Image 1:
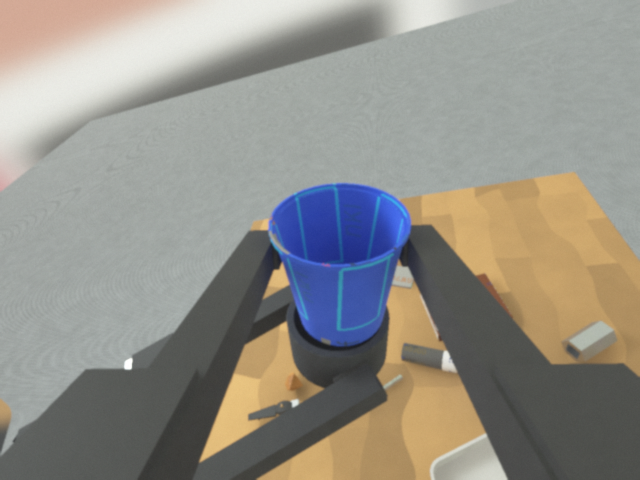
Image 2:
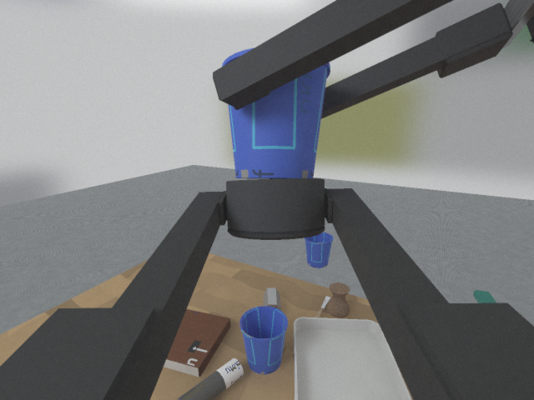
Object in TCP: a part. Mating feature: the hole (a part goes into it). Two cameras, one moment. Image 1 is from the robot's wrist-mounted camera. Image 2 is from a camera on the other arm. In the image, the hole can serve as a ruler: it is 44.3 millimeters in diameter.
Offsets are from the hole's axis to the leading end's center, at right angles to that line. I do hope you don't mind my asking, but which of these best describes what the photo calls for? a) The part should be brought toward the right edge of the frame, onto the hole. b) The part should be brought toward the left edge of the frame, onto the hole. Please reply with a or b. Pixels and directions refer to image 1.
b

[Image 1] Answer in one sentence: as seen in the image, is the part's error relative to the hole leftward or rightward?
Its error is rightward.

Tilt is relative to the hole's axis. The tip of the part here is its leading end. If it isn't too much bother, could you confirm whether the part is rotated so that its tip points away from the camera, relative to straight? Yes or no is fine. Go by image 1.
Yes

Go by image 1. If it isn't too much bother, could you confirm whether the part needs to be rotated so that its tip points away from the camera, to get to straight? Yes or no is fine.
No

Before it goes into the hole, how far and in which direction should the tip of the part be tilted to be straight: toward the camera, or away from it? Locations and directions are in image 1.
2° toward the camera

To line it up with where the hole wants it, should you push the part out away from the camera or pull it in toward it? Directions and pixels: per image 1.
Pull in

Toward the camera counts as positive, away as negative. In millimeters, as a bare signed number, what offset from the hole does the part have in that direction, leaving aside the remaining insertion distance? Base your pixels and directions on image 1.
-1
